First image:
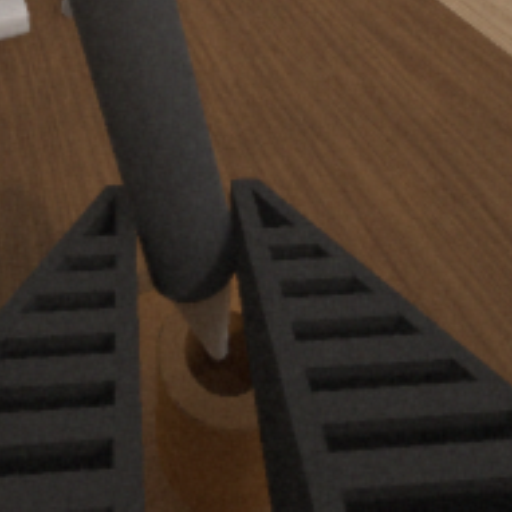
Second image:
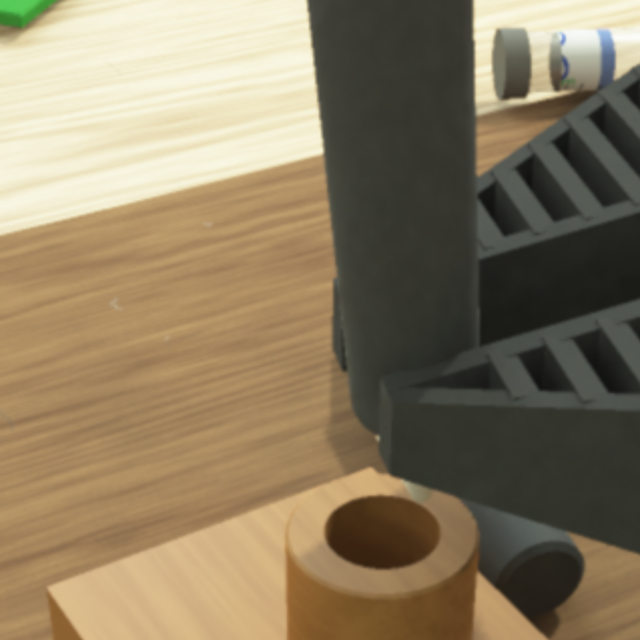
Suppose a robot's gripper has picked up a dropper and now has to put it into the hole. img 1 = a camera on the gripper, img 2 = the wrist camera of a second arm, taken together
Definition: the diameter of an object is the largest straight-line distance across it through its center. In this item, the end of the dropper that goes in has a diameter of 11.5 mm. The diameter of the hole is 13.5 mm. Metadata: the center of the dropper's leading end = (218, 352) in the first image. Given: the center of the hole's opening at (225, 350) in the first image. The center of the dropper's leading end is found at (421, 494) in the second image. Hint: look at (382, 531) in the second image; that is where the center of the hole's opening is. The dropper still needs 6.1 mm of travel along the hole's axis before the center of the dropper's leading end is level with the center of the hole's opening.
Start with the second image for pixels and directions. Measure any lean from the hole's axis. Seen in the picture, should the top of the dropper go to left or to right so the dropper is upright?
right
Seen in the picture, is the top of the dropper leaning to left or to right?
left
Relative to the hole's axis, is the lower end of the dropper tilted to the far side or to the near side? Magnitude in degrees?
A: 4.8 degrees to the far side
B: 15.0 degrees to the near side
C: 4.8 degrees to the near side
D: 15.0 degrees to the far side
D
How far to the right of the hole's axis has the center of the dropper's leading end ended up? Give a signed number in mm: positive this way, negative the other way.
4.3
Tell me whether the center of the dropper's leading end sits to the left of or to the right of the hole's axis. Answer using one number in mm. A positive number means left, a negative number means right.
-4.3
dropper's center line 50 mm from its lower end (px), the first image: (141, 69)
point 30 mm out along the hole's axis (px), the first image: (234, 216)
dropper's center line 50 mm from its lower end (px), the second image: (400, 158)
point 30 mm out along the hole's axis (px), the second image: (388, 309)
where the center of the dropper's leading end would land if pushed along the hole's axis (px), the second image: (419, 536)
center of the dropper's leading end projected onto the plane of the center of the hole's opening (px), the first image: (217, 377)
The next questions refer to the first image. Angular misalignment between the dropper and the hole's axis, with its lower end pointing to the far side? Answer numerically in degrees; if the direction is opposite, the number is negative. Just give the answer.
-5.2
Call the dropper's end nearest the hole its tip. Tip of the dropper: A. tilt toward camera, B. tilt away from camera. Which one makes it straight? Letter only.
B
